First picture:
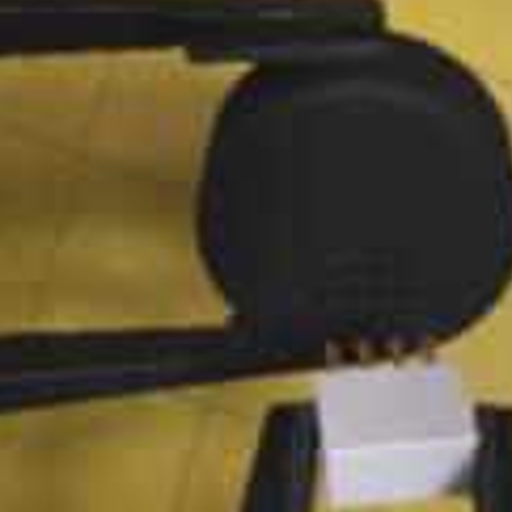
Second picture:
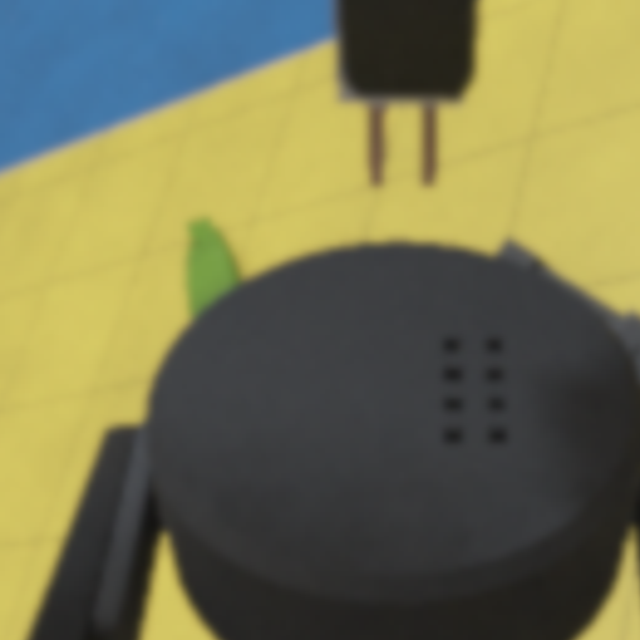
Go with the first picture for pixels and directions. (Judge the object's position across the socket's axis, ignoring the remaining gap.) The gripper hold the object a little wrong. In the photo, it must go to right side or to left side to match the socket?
Left side
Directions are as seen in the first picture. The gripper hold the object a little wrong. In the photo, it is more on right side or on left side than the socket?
Right side
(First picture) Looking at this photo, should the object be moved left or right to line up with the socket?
It should be moved left.
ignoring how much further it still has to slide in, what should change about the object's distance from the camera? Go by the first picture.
make it farther
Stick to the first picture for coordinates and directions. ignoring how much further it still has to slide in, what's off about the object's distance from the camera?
it's too close
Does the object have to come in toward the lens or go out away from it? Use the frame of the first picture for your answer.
out
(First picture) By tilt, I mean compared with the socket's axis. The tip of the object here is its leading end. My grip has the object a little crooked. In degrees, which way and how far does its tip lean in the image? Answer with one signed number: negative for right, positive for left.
6°
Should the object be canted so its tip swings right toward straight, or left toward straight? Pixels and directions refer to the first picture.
Right
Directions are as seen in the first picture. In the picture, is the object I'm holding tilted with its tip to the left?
Yes
